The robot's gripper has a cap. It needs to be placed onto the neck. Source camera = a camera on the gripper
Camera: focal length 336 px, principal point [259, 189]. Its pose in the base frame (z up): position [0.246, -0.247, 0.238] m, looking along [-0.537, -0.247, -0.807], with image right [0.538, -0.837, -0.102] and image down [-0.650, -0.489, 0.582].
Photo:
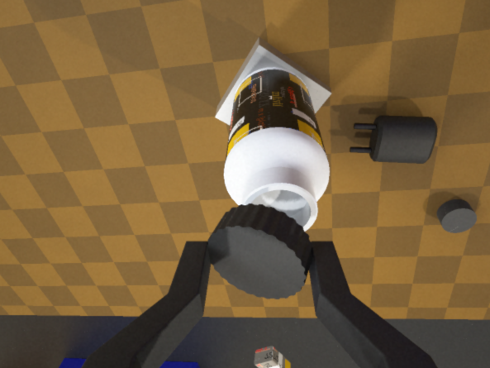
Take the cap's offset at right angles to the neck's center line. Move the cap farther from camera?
Yes
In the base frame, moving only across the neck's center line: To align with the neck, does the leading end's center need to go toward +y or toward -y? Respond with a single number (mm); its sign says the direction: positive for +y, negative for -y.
-7
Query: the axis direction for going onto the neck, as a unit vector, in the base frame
[0.00, 0.12, -0.99]
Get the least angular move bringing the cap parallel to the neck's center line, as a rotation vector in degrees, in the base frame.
[17, 10, 1]
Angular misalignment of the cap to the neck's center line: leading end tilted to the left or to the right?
Right
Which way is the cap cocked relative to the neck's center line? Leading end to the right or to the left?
Right
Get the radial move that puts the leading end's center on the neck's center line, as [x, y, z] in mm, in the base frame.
[2.0, -6.5, -0.8]
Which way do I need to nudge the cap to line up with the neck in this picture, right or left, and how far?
Right, 7 mm
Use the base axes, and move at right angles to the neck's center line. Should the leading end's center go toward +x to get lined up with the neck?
Yes
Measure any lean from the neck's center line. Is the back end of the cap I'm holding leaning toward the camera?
Yes.
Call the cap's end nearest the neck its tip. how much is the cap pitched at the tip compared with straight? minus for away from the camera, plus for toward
-1.8°
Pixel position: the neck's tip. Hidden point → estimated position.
[279, 214]
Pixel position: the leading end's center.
[264, 242]
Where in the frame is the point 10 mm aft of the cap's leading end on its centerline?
[256, 260]
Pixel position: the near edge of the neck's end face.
[278, 185]
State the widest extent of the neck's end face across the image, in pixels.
74 px
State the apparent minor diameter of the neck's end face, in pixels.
54 px
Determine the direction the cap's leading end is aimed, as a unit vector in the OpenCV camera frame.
[0.33, -0.59, 0.74]
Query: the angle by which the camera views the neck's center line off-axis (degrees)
43.9 deg
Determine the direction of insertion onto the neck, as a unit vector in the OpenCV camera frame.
[0.00, -0.64, 0.77]
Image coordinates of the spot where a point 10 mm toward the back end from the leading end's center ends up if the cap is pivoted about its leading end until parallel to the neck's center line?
[265, 262]
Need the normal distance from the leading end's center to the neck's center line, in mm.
7 mm
